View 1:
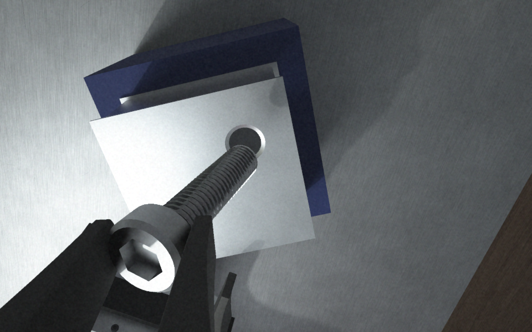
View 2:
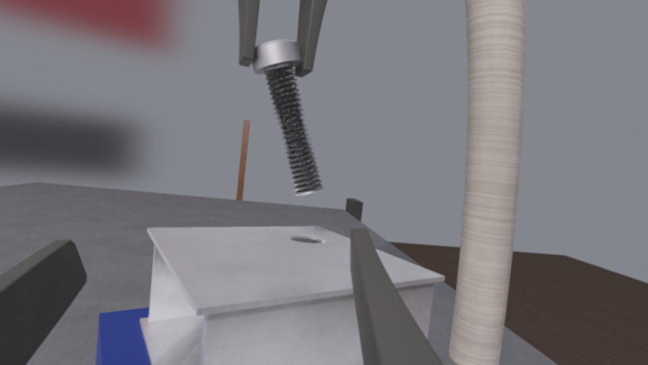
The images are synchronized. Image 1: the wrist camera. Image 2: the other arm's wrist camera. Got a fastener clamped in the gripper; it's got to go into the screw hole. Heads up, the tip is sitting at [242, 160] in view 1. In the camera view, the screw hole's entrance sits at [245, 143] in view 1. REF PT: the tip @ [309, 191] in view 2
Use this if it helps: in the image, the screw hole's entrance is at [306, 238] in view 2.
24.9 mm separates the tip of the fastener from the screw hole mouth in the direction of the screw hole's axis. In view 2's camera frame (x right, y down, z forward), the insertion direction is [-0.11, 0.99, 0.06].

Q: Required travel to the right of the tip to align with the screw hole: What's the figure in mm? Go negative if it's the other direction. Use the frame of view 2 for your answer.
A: 1.2
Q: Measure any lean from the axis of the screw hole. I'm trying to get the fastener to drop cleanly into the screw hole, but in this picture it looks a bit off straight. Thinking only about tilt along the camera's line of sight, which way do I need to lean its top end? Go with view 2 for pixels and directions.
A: Away from the camera
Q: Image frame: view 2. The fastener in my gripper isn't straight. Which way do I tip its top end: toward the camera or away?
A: Away from the camera.
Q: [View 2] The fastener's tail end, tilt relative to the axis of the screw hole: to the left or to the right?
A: left
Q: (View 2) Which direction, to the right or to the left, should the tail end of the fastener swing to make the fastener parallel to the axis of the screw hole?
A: right
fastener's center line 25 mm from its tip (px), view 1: [219, 182]
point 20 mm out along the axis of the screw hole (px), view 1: [244, 158]
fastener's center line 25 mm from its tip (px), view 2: [298, 146]
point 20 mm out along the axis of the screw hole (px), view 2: [310, 201]
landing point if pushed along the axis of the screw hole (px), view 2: [304, 237]
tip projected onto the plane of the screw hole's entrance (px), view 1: [243, 141]
